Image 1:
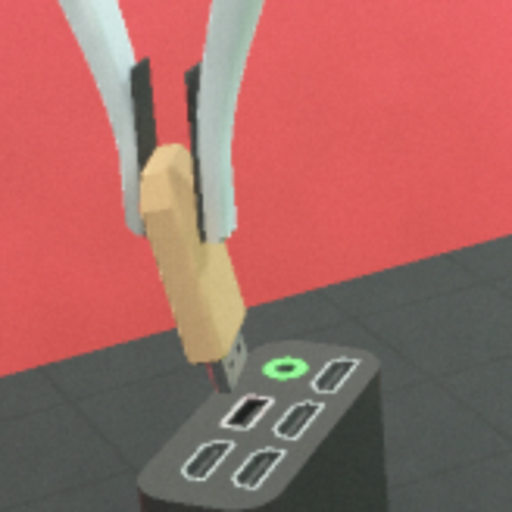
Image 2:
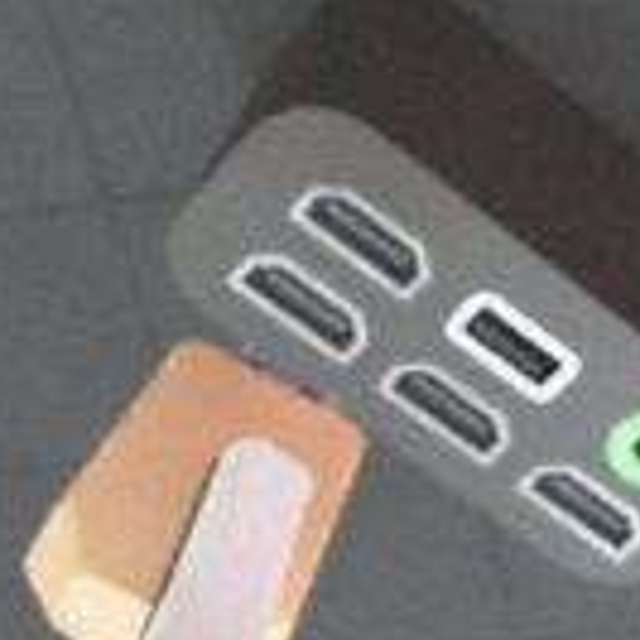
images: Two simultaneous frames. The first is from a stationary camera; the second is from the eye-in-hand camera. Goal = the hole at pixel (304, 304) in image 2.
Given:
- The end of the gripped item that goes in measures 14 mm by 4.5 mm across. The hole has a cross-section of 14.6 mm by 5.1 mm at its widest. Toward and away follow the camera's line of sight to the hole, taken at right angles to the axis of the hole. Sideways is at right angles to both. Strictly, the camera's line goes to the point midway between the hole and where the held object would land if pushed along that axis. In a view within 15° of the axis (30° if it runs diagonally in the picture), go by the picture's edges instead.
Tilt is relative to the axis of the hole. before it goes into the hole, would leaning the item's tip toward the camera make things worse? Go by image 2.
no
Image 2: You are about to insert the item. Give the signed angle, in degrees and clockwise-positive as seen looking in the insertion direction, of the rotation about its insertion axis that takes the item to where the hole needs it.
+10°
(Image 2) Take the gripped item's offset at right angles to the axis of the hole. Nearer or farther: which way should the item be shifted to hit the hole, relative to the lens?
Farther
